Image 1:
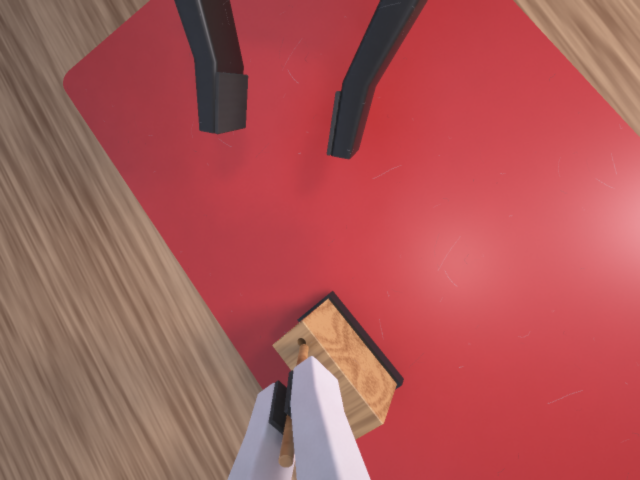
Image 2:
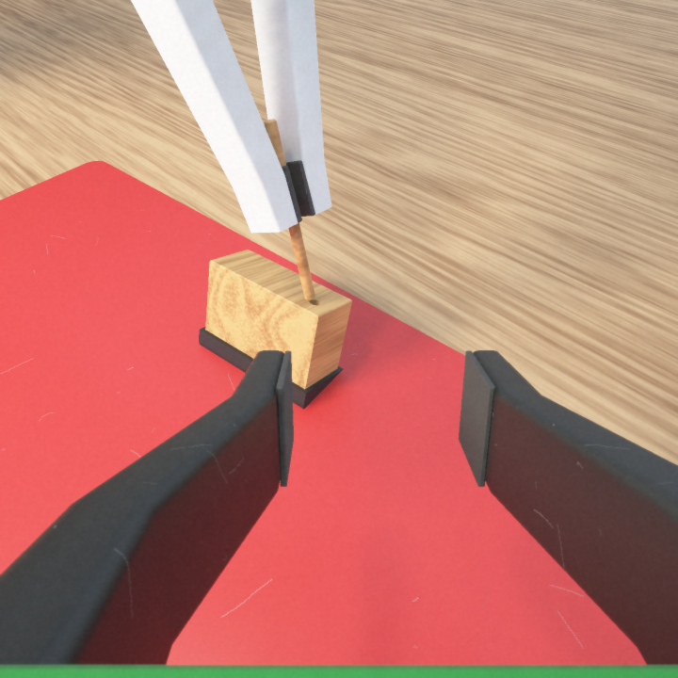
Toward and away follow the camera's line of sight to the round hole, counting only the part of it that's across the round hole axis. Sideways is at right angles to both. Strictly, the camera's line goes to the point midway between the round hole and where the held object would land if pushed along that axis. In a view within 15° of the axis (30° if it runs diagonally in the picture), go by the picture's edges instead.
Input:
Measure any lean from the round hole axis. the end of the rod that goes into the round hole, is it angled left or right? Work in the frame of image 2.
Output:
right
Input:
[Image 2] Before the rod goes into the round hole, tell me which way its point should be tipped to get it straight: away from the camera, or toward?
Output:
Toward
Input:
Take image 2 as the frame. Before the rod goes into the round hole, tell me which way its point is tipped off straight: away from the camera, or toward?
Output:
Away
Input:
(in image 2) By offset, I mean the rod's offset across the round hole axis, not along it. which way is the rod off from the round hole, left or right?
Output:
left
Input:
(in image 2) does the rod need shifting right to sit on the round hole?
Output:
yes
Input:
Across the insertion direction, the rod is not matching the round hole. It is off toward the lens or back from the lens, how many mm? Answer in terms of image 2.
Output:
Back from the lens, 1.7 mm.
